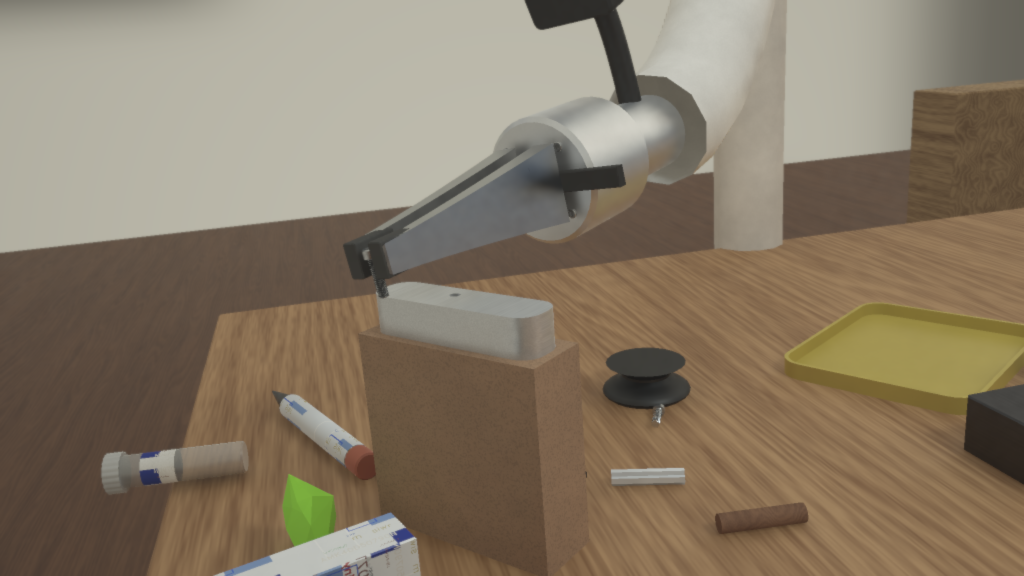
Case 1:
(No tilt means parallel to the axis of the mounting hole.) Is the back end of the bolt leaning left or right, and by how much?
Left, 9°

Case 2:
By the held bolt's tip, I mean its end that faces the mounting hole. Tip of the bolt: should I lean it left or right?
Left.

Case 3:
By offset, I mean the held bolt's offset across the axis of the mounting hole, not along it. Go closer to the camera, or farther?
Farther.

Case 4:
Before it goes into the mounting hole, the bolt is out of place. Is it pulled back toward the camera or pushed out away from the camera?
Pulled back

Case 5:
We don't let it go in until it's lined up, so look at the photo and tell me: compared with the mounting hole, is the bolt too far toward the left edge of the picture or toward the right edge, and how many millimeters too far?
Toward the left edge, 31 mm
